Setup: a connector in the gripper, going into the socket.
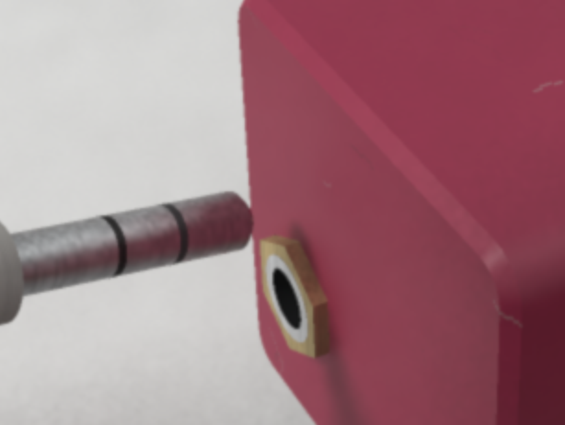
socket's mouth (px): [287, 298]
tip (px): [240, 219]
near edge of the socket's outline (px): [297, 295]
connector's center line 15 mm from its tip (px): [121, 243]
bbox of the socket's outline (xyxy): [272, 267, 301, 329]
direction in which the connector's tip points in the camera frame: [0.86, -0.17, 0.48]
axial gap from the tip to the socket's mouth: 4.3 mm
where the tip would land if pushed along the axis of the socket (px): [278, 206]
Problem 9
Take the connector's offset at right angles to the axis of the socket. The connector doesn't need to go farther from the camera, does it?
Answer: Yes, it does.
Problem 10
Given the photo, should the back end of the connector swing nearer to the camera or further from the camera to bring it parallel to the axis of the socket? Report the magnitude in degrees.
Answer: 18.4° further
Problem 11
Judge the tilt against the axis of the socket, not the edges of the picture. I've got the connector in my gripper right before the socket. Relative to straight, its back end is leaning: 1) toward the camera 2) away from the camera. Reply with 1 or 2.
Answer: 1
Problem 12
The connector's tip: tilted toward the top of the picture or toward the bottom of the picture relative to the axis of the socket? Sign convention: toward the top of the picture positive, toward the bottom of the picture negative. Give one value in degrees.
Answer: -5.4
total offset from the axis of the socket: 12.1 mm
